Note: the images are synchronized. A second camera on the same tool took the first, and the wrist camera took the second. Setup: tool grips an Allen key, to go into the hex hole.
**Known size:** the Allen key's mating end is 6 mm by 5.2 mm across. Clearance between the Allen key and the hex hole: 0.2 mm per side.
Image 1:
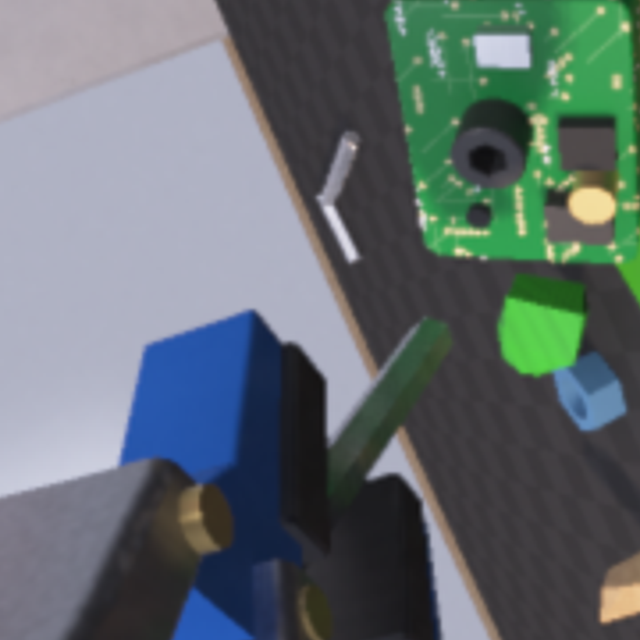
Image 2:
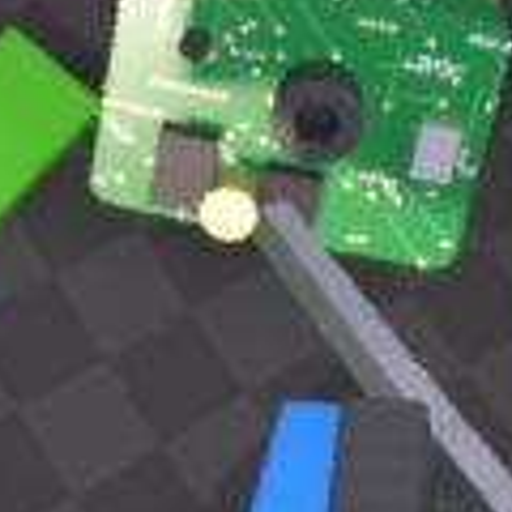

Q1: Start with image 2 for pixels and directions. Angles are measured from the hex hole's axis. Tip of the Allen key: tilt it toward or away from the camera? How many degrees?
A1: Away, 4°
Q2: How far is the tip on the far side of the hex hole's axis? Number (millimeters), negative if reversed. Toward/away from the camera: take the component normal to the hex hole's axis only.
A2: -2.2
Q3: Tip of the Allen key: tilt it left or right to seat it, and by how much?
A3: Right by 25°
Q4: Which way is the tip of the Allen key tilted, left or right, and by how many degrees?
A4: Left, 25 degrees
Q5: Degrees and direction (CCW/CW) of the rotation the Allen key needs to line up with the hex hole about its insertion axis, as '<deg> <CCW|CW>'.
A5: 15 CW
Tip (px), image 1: [432, 336]
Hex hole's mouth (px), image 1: [487, 161]
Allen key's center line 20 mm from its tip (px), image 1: [390, 396]
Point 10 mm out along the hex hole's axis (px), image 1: [474, 203]
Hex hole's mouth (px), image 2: [317, 124]
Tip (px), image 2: [273, 222]
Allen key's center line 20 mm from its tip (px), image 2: [353, 328]
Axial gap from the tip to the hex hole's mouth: 32.7 mm
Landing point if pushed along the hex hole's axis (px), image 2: [286, 105]
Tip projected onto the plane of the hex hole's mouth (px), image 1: [479, 182]
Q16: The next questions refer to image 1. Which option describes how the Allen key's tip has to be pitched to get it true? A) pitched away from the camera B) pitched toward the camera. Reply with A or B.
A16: B
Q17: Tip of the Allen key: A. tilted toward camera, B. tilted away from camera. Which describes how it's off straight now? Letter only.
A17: B
